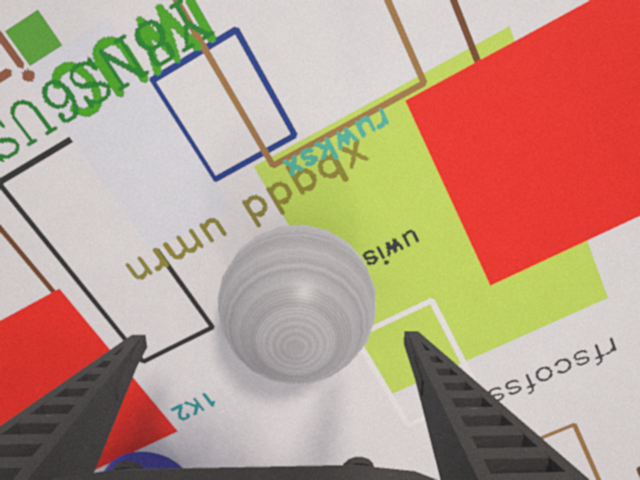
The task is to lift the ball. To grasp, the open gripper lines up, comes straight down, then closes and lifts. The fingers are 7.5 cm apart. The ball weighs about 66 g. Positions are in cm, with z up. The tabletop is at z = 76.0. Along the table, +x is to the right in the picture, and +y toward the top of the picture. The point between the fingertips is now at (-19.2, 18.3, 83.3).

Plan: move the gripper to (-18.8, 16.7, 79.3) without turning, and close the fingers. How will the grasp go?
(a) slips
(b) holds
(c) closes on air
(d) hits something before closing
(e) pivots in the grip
b

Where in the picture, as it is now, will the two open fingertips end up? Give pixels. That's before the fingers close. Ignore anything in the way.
(194, 319) and (393, 316)

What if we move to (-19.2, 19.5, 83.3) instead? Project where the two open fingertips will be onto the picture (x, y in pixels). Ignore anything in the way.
(141, 303) and (406, 300)

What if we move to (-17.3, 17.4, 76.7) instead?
(243, 271) and (420, 269)
